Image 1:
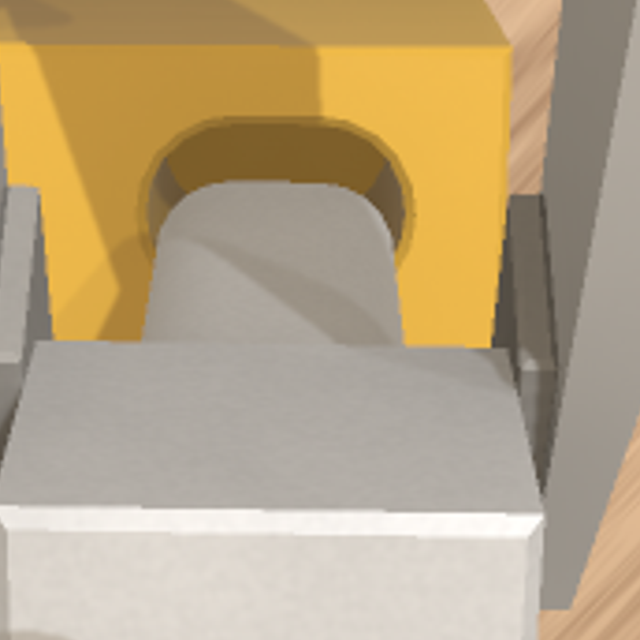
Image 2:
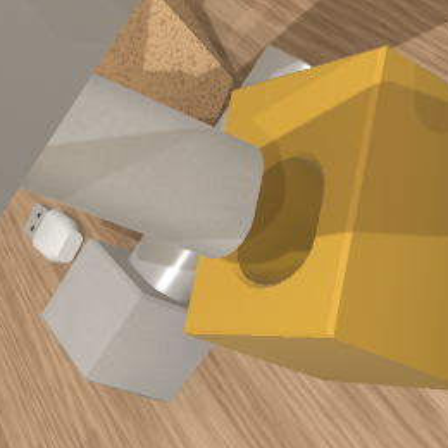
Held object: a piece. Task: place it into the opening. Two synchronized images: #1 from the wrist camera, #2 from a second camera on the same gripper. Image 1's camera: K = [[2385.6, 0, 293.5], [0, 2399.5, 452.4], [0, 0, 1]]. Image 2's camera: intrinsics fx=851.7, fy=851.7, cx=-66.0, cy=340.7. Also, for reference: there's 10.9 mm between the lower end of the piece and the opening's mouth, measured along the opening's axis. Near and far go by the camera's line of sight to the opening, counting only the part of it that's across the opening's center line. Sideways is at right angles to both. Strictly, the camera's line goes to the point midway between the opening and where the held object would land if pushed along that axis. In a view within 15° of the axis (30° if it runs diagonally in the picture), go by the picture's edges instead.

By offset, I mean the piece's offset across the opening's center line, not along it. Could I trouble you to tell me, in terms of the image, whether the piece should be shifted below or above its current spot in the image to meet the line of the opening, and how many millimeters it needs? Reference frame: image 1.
Above, 1.3 mm
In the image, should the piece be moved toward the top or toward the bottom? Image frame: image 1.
Top
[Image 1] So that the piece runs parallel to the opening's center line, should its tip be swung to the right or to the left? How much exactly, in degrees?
0°
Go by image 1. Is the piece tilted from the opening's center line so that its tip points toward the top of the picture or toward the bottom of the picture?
up
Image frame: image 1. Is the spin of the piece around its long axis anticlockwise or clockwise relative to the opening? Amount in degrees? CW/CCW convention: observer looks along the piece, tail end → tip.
0°
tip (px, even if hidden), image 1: [275, 255]
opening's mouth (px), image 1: [275, 215]
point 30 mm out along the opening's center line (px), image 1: [275, 294]
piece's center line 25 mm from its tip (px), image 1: [273, 351]
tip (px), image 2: [230, 201]
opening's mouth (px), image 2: [275, 219]
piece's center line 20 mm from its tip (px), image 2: [145, 166]
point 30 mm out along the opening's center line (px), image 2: [160, 166]
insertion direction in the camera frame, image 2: [0.85, 0.24, 0.47]
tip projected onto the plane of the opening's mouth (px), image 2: [269, 219]
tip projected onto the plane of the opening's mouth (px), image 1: [275, 228]
